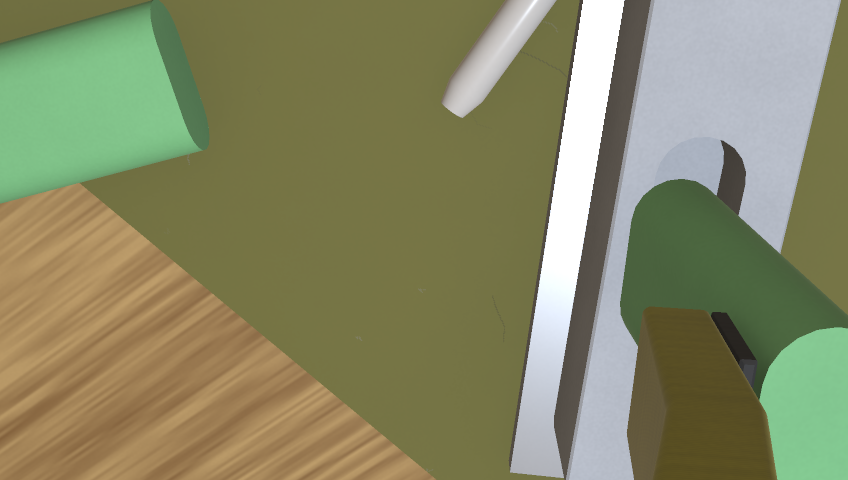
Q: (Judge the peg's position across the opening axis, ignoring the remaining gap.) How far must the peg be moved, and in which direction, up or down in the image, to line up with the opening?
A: 5.1 mm up
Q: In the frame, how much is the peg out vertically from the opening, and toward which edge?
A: 5.1 mm, toward the bottom edge
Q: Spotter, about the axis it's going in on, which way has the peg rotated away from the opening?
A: Counterclockwise
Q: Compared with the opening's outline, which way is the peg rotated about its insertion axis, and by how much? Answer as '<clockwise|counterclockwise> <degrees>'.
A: counterclockwise 3
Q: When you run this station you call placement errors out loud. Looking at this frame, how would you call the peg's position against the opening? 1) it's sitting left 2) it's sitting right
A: 1
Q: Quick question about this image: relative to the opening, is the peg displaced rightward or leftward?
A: It's displaced leftward.
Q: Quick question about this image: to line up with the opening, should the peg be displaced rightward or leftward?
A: It should be displaced rightward.
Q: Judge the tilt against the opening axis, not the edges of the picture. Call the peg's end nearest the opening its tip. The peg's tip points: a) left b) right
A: a
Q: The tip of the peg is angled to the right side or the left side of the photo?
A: It is angled to the left side.
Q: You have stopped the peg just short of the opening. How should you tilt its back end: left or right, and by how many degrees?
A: Left, 6°
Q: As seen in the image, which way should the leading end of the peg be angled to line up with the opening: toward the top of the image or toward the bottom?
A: bottom
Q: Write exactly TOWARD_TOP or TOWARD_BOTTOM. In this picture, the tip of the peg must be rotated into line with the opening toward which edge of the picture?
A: TOWARD_BOTTOM
